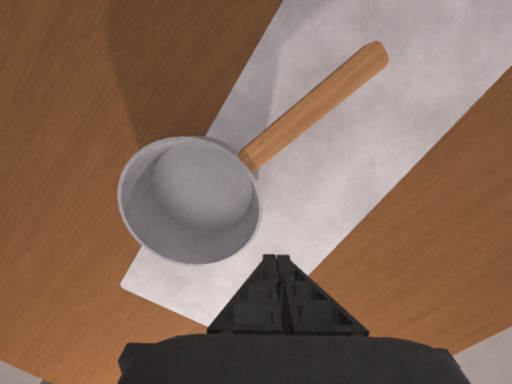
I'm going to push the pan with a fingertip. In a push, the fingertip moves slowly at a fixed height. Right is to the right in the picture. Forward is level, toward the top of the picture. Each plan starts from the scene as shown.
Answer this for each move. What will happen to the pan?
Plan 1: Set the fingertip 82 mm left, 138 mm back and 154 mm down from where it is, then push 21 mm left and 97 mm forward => It slides, and turns clockwise by about 15° (seen from above).
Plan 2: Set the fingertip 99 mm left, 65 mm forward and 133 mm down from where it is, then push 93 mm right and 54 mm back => It slides, and turns clockwise by about 35° (seen from above).
